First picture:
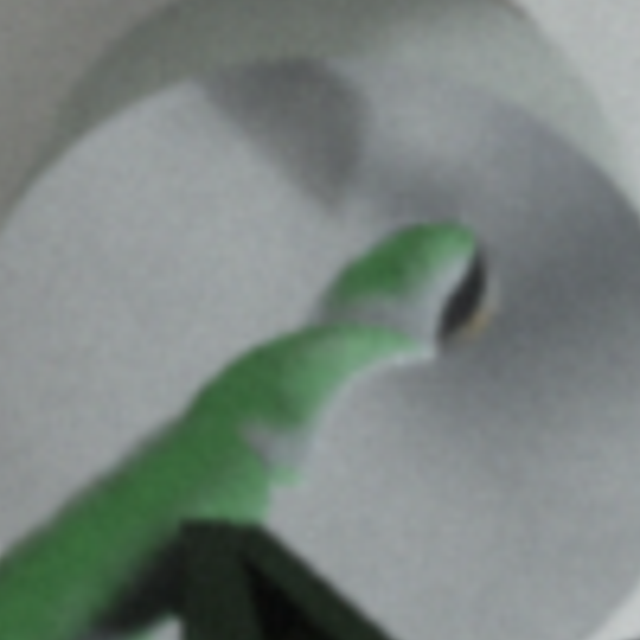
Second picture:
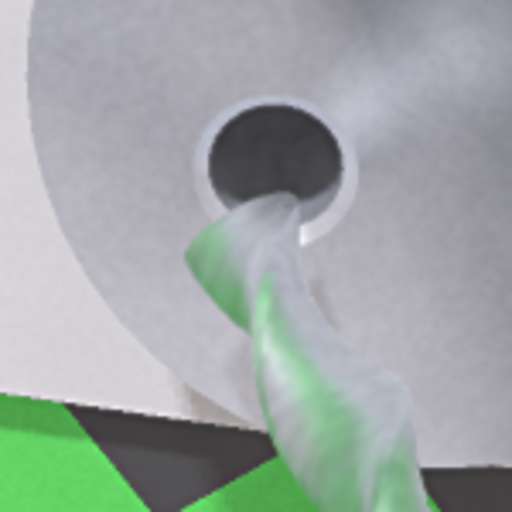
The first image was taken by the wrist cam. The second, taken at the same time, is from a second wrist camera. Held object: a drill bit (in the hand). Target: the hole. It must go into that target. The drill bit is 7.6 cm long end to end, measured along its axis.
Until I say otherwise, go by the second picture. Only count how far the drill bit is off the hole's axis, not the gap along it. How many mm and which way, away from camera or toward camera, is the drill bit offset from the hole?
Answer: 2.7 mm away from the camera.
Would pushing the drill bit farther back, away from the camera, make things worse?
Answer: Yes
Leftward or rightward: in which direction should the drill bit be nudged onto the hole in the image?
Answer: Rightward
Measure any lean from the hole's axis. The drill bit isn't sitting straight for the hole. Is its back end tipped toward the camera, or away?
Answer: Away
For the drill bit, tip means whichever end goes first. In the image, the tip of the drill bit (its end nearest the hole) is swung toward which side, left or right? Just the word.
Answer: left
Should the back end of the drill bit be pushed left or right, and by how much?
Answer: Left, 18.7°
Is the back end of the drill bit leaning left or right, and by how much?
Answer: Right, 18.7°
